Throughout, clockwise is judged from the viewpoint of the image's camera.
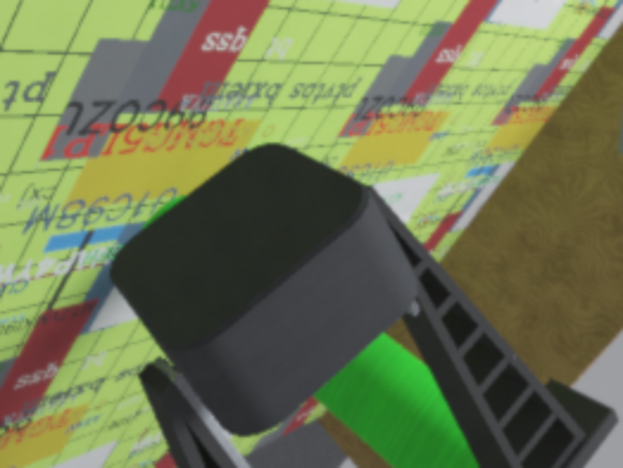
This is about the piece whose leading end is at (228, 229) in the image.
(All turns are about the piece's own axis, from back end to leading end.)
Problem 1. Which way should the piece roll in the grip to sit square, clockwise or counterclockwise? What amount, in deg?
7° counterclockwise

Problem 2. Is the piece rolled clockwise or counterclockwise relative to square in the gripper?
Clockwise
